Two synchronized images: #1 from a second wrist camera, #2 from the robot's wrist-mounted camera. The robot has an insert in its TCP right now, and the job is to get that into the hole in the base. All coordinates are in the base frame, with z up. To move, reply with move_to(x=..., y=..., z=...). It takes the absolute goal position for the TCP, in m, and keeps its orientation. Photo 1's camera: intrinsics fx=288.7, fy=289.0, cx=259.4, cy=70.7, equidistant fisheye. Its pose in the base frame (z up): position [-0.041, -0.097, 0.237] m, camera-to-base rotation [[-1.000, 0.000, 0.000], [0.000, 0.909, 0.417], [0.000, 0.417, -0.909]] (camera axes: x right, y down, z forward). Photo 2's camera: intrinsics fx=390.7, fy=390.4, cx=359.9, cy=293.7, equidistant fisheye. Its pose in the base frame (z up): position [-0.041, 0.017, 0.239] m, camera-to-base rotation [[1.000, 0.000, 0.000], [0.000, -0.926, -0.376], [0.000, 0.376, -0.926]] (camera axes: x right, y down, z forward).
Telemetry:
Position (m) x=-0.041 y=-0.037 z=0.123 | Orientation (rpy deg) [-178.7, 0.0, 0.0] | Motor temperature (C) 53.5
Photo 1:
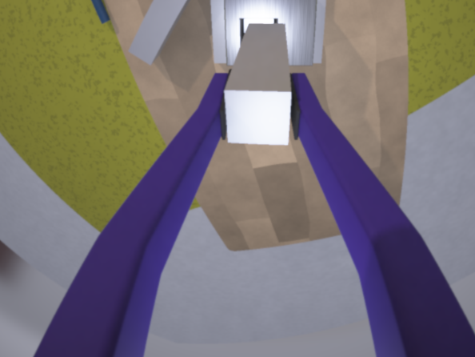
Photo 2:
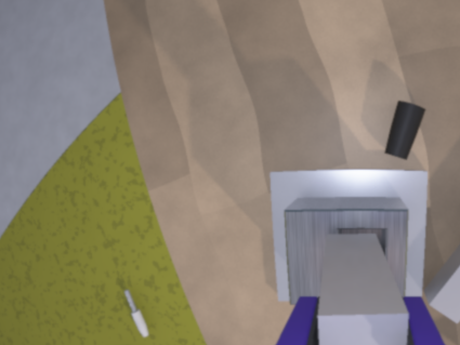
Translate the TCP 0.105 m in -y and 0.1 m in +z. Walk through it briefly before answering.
Now at x=-0.041 y=-0.037 z=0.123
Move by x=0.000 y=-0.105 z=0.100
x: -0.041 + 0.000 = -0.041
y: -0.037 - 0.105 = -0.142
z: 0.123 + 0.100 = 0.223
Final answer: move_to(x=-0.041, y=-0.142, z=0.223)
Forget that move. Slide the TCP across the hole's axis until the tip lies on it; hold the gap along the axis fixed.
move_to(x=-0.036, y=-0.037, z=0.123)
